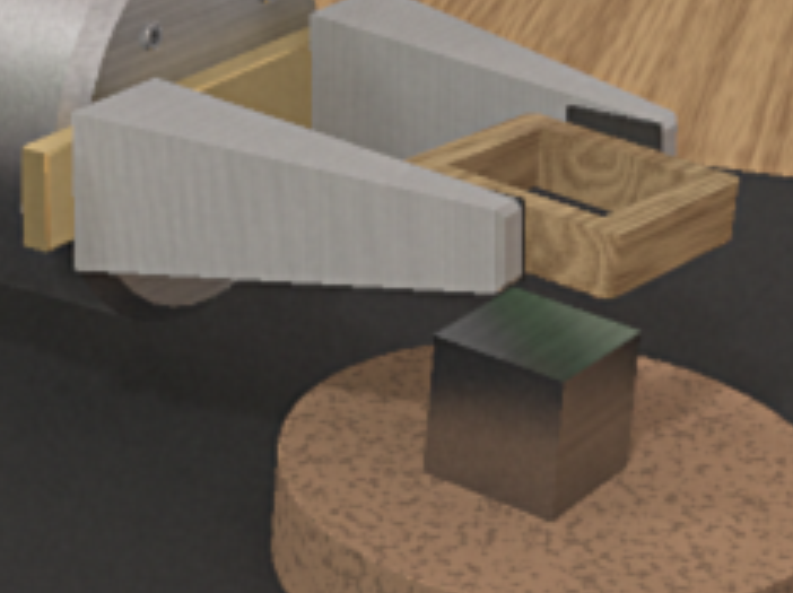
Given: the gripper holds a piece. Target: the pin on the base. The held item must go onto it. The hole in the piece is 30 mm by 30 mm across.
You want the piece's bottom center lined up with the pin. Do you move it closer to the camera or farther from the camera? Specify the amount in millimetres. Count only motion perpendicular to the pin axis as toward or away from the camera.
3.3 mm farther
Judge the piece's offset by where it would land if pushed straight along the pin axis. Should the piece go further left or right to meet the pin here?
left
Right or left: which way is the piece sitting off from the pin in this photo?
right
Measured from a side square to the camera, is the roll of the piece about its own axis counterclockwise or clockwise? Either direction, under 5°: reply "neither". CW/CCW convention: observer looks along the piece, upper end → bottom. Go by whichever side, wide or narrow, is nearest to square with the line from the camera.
clockwise
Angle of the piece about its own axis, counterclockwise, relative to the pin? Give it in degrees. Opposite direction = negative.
-1
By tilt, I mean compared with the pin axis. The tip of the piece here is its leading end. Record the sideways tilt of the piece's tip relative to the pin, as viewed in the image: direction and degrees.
Left, 2°
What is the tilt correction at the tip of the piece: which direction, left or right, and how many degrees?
Right, 2°
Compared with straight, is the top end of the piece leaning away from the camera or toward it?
Away
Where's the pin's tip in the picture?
[538, 333]
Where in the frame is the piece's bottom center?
[564, 232]
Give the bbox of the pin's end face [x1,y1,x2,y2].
[434, 286, 640, 382]
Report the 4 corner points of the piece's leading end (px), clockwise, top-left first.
[390, 224], [524, 169], [734, 239], [608, 301]
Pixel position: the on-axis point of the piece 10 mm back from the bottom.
[571, 174]
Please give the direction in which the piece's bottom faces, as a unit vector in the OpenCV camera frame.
[-0.11, 0.98, 0.16]
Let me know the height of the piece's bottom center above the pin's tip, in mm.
20.0
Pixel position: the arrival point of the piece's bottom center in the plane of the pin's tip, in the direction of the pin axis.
[554, 343]
